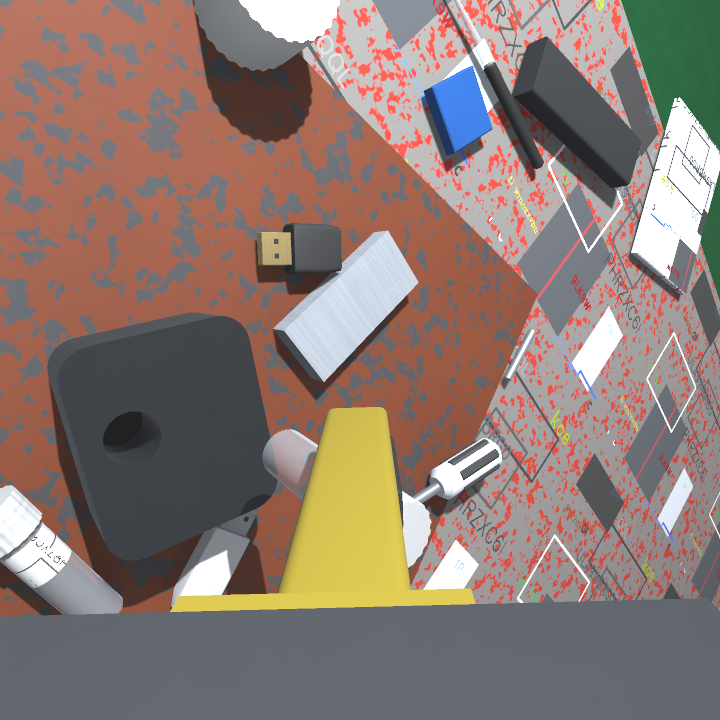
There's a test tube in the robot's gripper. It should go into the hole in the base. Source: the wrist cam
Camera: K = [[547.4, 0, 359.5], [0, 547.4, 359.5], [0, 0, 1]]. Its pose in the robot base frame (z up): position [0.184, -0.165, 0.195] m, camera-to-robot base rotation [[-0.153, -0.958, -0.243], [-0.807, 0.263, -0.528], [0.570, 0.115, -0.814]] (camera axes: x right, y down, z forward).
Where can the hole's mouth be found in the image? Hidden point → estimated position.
[133, 438]
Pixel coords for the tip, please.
[283, 451]
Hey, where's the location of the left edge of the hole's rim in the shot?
[103, 442]
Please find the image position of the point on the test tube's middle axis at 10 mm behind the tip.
[300, 464]
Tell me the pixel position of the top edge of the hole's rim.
[131, 411]
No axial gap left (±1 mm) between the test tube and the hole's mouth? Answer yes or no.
No
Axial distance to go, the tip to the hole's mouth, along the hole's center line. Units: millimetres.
26.3 mm
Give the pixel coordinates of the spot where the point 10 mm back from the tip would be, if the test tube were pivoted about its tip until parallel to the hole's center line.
[299, 460]
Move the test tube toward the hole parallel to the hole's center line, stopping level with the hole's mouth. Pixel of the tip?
[247, 431]
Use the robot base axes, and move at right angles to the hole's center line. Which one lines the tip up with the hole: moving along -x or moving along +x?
+x
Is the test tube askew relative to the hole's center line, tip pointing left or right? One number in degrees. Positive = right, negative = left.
-1.7
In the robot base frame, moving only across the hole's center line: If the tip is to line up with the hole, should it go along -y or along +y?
+y
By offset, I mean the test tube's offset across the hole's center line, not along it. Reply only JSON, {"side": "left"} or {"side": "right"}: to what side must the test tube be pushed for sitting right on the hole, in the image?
{"side": "left"}
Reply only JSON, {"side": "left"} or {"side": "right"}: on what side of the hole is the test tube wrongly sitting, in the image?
{"side": "right"}
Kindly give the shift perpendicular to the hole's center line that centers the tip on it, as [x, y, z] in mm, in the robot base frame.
[10.2, 34.6, 0.0]
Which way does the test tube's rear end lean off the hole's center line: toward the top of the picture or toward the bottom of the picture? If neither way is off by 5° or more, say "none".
Down
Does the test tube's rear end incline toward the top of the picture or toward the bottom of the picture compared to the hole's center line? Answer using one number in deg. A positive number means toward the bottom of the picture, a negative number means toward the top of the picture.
6.8
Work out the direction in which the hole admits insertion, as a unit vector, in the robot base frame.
[0.00, 0.00, -1.00]
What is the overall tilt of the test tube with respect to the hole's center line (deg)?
7.0°
